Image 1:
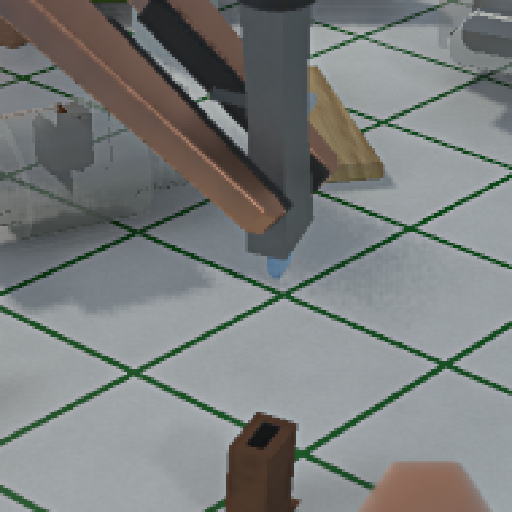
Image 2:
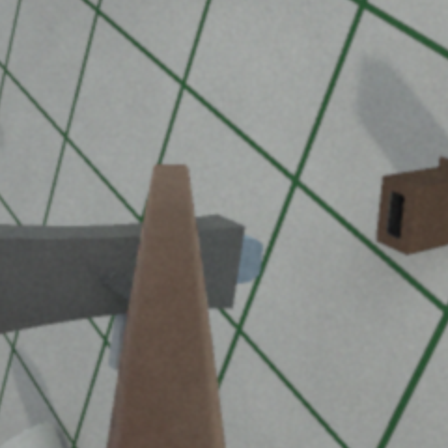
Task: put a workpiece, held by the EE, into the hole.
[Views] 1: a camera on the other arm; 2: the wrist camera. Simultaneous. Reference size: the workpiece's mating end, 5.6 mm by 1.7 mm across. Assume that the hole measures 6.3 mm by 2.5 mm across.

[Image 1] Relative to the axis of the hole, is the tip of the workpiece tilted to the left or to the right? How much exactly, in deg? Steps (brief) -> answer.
Tip at (280, 270)
30 mm back along its center line: (277, 64)
If it were straight, that would be at (297, 53)
The difference has a component of 19.0 px to the left
At about 8.34 px/mm, that's 19.0 / 8.34 = 2.3 mm
Its rear end leans asin(2.3 / 30) = 4° that way, so its tip points to the right
So: 4 deg right
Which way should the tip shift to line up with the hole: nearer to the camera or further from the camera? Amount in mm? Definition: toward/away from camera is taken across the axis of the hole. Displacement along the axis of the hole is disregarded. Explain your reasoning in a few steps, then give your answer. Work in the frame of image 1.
Image 1: tip at (280, 270), hole at (263, 435)
Image 2: tip at (258, 258), hole at (395, 214)
Let g be the gap along the axis, d the offset away from image 1's camera, and s the offset to the right in image 1
s ≈ 0.7 mm
In image 1 it looks 21.8 mm out along the axis: 0.82 g + 0.57 d = 21.8
In image 2 it looks 1.8 mm across the axis (down is positive): 1.0 d - 0.1 s = 1.8
Solving: g = 25.3 mm, d = 1.9 mm
So: 1.9 mm nearer
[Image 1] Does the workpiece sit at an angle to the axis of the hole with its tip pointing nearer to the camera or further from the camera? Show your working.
Tip at (280, 270)
30 mm back along its center line: (277, 64)
If it were straight, that would be at (297, 53)
The difference has a component of 10.7 px nearer to the camera
At about 3.27 px/mm, that's 10.7 / 3.27 = 3.3 mm
Its rear end leans asin(3.3 / 30) = 6° that way, so its tip points further from the camera
So: further
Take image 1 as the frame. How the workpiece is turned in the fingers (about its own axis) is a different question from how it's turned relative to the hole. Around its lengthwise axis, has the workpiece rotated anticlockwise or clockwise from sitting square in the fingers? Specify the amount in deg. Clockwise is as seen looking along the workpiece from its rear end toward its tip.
4 deg anticlockwise
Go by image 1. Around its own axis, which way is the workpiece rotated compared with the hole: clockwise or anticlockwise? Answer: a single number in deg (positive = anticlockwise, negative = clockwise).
+2
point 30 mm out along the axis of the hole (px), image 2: (228, 249)
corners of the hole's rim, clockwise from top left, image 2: (390, 190), (404, 196), (399, 239), (386, 233)
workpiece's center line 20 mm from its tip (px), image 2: (127, 267)
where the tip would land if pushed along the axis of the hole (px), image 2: (394, 228)
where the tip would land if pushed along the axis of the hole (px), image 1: (268, 428)
